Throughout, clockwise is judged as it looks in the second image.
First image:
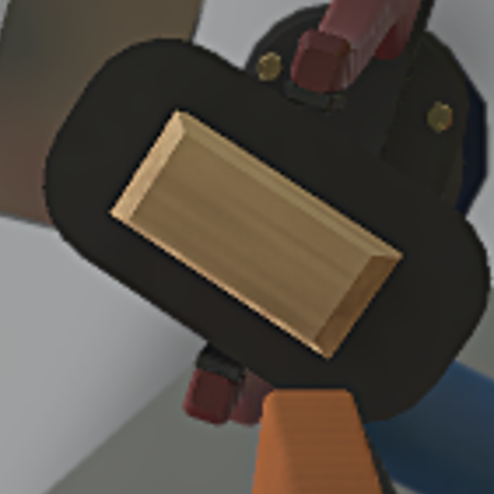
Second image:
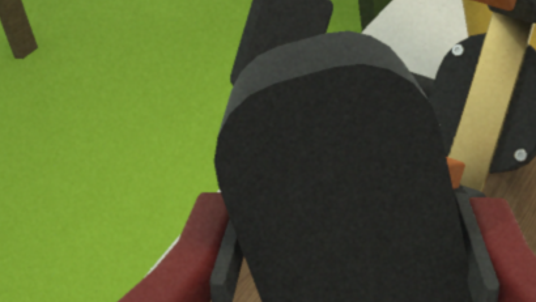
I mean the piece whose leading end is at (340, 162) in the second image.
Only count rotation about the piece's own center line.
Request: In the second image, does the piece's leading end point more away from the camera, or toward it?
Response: Away

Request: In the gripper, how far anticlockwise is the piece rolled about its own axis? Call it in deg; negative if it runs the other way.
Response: 16

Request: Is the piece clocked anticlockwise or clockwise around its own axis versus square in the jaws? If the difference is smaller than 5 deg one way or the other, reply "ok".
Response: Anticlockwise
